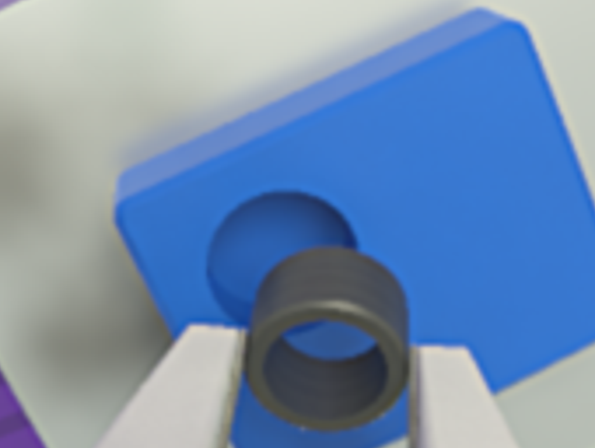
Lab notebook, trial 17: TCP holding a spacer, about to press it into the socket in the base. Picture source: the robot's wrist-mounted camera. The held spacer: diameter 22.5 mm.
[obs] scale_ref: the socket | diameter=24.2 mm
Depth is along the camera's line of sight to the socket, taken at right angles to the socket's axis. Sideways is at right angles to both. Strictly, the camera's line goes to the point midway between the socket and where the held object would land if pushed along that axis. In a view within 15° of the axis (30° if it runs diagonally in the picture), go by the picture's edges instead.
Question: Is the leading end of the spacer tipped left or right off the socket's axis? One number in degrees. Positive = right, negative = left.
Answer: +16
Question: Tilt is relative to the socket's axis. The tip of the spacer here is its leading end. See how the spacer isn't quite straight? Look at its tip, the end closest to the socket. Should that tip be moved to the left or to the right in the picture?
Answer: Left
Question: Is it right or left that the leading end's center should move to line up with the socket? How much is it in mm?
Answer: left, 4 mm
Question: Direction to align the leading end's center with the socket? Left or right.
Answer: left
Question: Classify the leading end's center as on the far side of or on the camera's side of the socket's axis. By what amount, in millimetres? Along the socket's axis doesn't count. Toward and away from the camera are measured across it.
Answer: far side, 4 mm
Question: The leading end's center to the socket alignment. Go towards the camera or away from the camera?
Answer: towards
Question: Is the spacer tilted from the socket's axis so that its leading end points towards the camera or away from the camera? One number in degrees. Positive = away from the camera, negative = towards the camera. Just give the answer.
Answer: -8
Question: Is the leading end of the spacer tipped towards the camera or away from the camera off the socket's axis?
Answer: towards
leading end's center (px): (331, 312)
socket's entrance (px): (283, 264)
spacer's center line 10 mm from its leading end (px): (327, 353)
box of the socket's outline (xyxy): [206, 190, 360, 335]
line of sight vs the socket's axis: 20°
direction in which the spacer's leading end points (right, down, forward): [0.08, -0.35, 0.93]
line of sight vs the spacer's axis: 34°
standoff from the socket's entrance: 15 mm
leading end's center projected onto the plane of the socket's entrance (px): (316, 278)
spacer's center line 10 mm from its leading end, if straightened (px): (342, 338)
